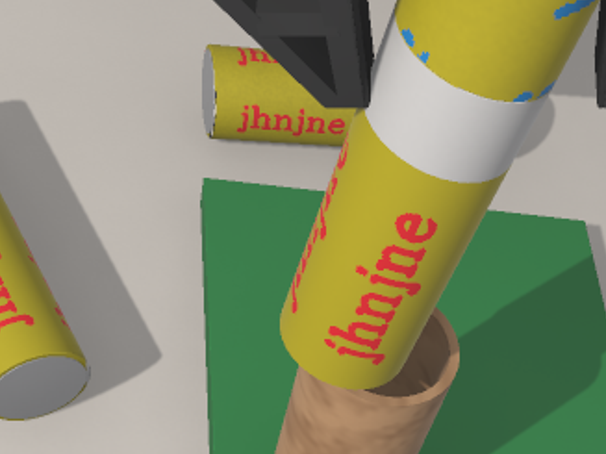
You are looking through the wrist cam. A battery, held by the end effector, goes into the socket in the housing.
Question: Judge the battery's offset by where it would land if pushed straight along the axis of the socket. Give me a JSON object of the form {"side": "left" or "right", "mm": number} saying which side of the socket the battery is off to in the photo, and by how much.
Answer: {"side": "left", "mm": 5.9}

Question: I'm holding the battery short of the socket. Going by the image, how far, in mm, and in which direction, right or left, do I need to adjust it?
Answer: 5.9 mm, right

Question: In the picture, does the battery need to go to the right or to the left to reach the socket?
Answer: It needs to go to the right.

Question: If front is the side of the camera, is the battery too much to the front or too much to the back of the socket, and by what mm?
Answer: Too much to the front, 4.6 mm.

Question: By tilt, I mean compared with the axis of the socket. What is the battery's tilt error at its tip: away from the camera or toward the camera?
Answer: The tip is off by 3° toward the camera.

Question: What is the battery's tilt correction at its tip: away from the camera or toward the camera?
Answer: The tip needs 3° away from the camera.

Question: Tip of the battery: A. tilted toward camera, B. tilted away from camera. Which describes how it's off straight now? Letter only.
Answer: A

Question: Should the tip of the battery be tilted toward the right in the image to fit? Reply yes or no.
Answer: yes
